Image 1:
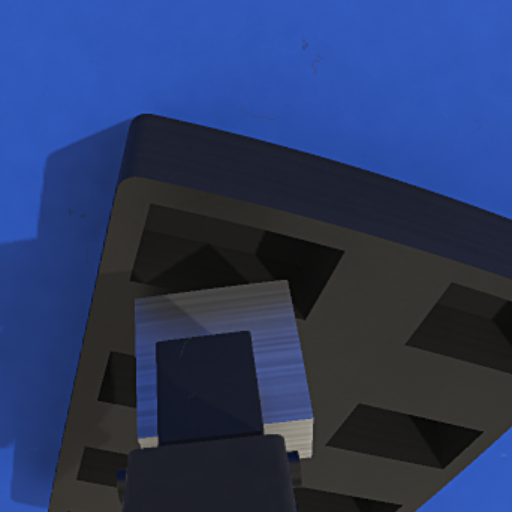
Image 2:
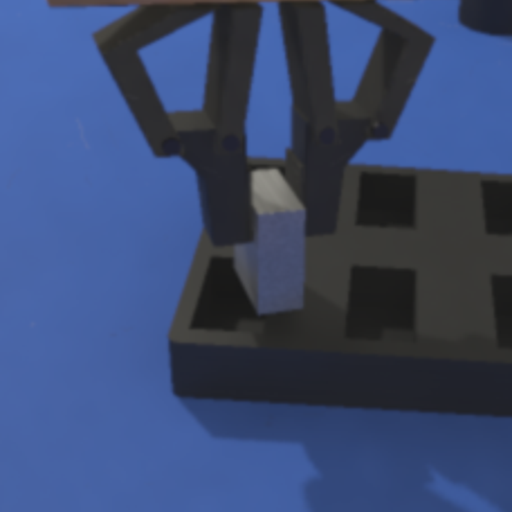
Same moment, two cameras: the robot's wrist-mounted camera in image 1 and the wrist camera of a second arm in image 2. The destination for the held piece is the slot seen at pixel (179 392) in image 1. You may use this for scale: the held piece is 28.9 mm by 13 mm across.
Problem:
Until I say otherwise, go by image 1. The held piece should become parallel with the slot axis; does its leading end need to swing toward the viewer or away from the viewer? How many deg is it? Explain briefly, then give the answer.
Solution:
If it were straight, the held piece would be seen about 48° from end-on
It's seen about 50° from end-on
Its rear end leans 50 - 48 = 2° away from the viewer, so its leading end points toward the viewer
=> Away, 2°
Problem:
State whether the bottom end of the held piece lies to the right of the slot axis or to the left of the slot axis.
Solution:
Right
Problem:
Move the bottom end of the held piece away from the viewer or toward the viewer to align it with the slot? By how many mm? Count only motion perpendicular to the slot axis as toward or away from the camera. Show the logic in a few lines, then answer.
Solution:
Image 1: leading end at [214, 310], slot at [179, 392]
Image 2: leading end at [267, 287], slot at [382, 302]
Let g be the gap along the axis, d the offset away from image 1's camera, and s the offset to the right in image 1
s ≈ 6.1 mm
In image 1 it looks -16.3 mm out along the axis: 0.82 g + 0.58 d - 0.01 s = -16.3
In image 2 it looks -33.7 mm across the axis (right is positive): 0.97 d - 0.23 s = -33.7
Solving: g = 3.7 mm, d = -33.3 mm
=> Away, 33.3 mm
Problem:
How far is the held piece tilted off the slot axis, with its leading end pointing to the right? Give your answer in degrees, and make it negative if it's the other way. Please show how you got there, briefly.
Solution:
Leading end at [214, 310]
10 mm back along its center line: [218, 351]
If it were straight, that would be at [212, 350]
The difference has a component of 6.5 px to the right
At about 5.38 px/mm, that's 6.5 / 5.38 = 1.2 mm
Its rear end leans asin(1.2 / 10) = 7° that way, so its leading end points to the left
=> -7
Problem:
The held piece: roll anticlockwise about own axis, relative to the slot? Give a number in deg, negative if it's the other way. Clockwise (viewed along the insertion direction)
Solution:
22
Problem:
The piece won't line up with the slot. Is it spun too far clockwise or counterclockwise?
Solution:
It's spun 22° too far counterclockwise.
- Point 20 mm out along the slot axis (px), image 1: [173, 466]
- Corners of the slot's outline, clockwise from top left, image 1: [110, 350], [268, 383], [240, 428], [97, 400]
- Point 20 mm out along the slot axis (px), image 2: [386, 245]
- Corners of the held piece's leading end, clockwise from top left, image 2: [234, 267], [276, 262], [303, 308], [258, 314]
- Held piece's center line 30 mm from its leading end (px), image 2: [267, 192]
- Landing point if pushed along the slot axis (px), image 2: [267, 297]
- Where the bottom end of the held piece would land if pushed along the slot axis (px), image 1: [214, 297]
